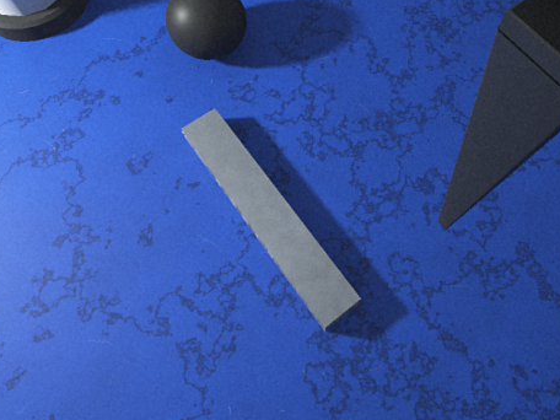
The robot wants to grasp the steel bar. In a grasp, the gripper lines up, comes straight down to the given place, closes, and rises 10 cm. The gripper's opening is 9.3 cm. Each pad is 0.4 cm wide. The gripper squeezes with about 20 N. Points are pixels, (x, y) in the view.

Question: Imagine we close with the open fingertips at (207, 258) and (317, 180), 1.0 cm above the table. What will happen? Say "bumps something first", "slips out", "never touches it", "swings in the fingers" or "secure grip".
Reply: secure grip
